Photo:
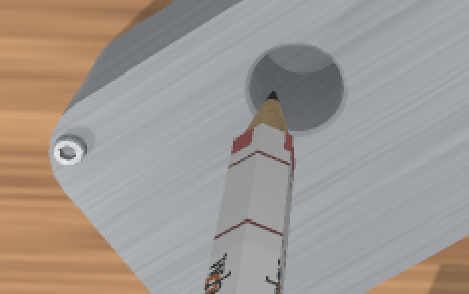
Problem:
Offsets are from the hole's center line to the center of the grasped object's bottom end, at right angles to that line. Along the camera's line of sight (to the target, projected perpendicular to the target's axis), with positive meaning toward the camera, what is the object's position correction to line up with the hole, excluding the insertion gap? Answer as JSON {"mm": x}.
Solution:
{"mm": 0.9}
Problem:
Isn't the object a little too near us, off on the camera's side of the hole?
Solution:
No
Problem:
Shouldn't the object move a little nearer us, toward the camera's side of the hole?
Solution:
Yes
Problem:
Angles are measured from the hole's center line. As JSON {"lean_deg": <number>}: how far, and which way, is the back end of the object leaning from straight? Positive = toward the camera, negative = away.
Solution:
{"lean_deg": -4}
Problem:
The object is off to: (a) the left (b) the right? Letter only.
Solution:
a
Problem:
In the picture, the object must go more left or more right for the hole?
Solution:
More right
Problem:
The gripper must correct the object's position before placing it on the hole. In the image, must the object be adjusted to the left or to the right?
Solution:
To the right
